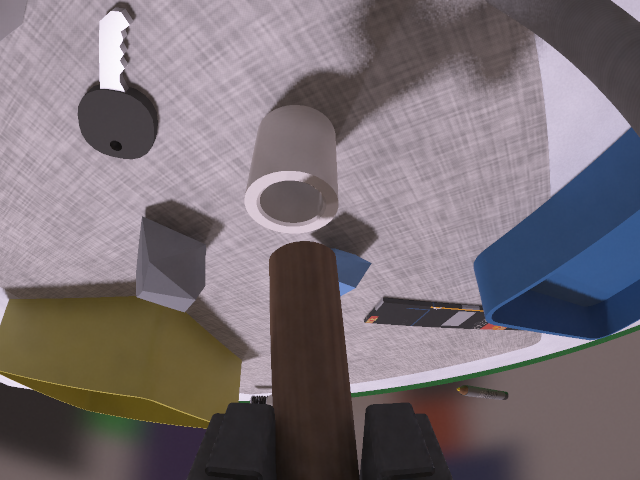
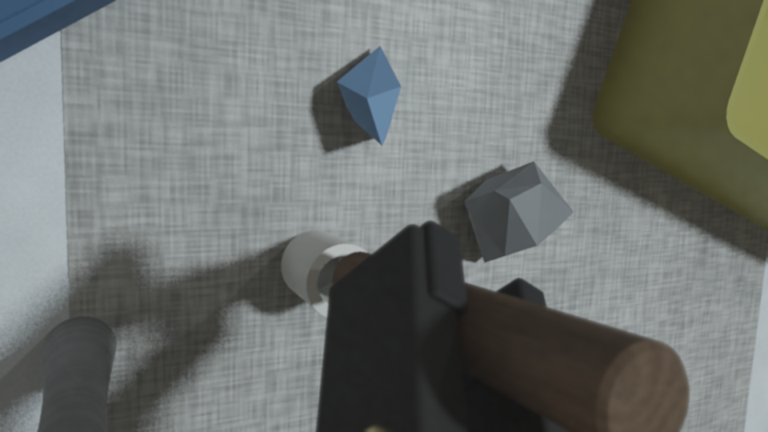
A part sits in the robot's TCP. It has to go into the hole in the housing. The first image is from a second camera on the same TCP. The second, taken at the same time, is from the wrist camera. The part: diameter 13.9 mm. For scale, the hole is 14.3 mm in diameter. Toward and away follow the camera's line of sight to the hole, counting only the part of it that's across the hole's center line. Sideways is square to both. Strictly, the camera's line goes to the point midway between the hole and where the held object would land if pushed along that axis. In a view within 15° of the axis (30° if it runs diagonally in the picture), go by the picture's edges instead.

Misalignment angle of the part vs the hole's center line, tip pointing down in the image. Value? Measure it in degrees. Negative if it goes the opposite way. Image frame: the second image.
3
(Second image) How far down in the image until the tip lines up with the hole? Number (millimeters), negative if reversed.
2.8
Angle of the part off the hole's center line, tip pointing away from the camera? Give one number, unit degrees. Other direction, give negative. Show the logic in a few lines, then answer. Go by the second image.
Tip at [357, 278]
50 mm back along its center line: [459, 322]
If it were straight, that would be at [469, 343]
The difference has a component of 18.1 px towards the camera
At about 4.56 px/mm, that's 18.1 / 4.56 = 4.0 mm
Its back end leans asin(4.0 / 50) = 5° that way, so its tip points away from the camera
Answer: 5
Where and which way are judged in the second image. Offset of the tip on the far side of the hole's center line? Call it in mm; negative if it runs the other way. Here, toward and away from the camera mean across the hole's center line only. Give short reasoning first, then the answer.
The second image: tip at [357, 278], hole at [343, 281]
The first image: tip at [302, 256], hole at [291, 205]
Let g be the gap along the axis, d the offset away from the second image's camera, and s the offset downward in the second image
s ≈ -2.8 mm
In the second image it looks 2.6 mm out along the axis: 0.44 g + 0.9 d + 0.02 s = 2.6
In the first image it looks 10.6 mm out along the axis: 0.75 g + 0.04 d - 0.66 s = 10.6
Solving: g = 11.8 mm, d = -2.8 mm
Answer: -2.8
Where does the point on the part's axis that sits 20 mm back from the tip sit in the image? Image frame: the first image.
[308, 349]
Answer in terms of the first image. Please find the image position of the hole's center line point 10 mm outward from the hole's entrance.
[288, 241]
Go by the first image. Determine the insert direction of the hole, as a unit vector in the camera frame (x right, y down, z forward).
[0.00, -0.81, 0.58]
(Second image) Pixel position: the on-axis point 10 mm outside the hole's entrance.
[357, 290]
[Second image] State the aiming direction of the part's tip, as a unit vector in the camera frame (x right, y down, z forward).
[-0.40, -0.05, 0.92]
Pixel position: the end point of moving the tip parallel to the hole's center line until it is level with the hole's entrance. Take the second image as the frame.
[340, 268]
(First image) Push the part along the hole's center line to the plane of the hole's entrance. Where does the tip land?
[303, 213]
